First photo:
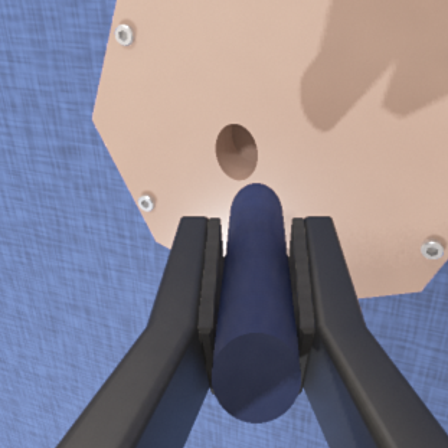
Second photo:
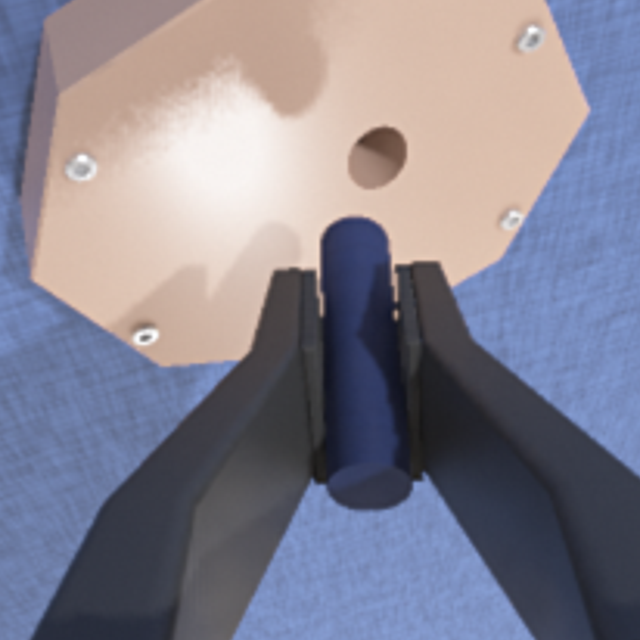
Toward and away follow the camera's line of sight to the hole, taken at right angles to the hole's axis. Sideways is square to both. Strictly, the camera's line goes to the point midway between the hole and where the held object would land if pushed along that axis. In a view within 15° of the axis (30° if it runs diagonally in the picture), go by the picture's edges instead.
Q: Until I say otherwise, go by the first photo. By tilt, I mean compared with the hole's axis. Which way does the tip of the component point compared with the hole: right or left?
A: Left

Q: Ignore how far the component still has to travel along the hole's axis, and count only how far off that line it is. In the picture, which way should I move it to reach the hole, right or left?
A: left

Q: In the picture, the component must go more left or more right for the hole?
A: More left

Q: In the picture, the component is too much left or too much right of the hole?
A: Too much right

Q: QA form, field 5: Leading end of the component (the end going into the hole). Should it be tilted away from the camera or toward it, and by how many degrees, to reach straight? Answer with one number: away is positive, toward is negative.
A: -10.5°

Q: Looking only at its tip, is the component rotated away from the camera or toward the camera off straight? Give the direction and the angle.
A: Away from the camera, 10.5°
